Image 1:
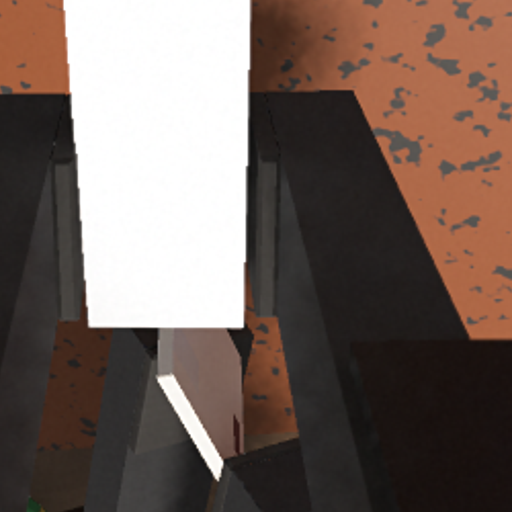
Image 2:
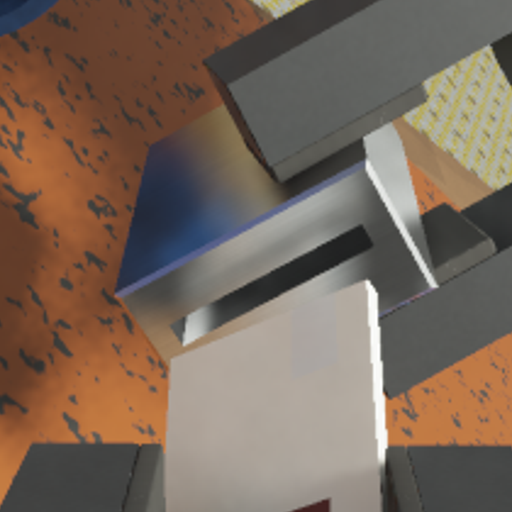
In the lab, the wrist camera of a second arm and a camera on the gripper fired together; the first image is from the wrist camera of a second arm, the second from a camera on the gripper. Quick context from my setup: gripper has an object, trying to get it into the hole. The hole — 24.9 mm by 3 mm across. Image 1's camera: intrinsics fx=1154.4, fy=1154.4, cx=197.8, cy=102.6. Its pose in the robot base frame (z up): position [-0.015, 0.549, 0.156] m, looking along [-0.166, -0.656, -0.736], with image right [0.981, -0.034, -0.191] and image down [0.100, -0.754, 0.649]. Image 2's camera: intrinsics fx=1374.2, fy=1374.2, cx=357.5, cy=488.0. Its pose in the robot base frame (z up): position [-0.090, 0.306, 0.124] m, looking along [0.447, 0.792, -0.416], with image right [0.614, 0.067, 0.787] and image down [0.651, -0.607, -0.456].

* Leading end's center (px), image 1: (166, 297)
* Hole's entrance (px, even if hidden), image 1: (163, 238)
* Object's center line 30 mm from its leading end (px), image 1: (232, 420)
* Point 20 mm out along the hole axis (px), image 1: (166, 354)
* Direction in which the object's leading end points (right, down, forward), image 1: [-0.30, -0.71, -0.64]
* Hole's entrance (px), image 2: (270, 286)
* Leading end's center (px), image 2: (271, 325)
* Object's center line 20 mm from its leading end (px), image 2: (271, 471)
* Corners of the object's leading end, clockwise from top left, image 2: (170, 357), (366, 277), (375, 290), (181, 369)
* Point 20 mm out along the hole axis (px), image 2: (269, 367)
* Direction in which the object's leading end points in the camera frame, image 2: [-0.04, -0.79, 0.61]
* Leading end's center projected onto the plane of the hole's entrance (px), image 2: (271, 287)
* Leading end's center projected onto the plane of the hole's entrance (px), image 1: (164, 238)
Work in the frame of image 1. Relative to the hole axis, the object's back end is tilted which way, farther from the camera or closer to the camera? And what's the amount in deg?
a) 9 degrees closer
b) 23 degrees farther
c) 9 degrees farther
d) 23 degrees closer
c
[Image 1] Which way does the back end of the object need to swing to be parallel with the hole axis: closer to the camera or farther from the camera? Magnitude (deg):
Closer, 9 degrees
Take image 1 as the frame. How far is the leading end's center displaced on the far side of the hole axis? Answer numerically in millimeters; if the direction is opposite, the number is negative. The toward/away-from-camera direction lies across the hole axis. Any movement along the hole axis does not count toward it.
0.0
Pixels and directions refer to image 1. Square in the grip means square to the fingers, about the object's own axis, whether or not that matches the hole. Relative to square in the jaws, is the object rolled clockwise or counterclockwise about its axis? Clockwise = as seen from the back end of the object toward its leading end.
Counterclockwise
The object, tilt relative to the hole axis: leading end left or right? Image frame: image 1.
Left
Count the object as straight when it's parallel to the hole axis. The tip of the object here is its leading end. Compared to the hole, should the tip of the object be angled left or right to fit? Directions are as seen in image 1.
Right.
